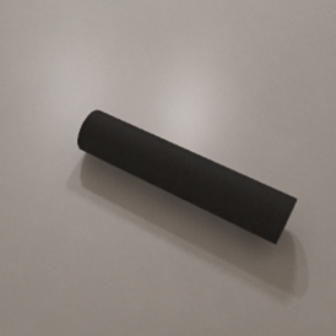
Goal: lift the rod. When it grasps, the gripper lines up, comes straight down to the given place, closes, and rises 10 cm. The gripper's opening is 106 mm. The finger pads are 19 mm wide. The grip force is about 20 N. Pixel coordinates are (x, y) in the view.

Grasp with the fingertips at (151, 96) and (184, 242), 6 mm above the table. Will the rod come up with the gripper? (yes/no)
yes
